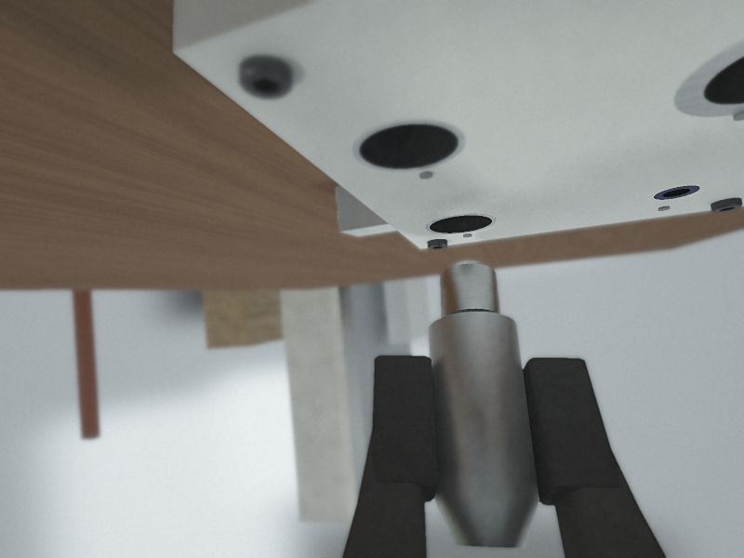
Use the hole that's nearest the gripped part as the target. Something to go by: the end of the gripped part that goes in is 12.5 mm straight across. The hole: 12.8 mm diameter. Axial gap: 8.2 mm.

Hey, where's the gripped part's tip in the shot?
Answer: (467, 270)
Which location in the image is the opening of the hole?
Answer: (460, 224)
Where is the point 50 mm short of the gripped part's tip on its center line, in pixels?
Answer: (487, 523)
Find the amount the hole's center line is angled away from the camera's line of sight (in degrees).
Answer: 74°
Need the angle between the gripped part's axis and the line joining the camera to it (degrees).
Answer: 62°
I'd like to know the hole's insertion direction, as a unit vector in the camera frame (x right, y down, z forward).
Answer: [-0.05, -0.99, 0.16]
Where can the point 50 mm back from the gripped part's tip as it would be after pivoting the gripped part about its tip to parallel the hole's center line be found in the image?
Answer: (487, 508)
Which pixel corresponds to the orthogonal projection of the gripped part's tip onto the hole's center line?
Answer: (463, 263)
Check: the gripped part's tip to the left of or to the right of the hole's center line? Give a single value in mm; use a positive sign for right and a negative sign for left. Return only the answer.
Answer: 0.6
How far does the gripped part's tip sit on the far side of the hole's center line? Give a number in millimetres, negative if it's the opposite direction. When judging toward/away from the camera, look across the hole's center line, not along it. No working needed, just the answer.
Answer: 8.4
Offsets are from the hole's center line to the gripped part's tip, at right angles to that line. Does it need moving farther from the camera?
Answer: No.
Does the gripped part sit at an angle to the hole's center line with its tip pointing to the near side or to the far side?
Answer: far side
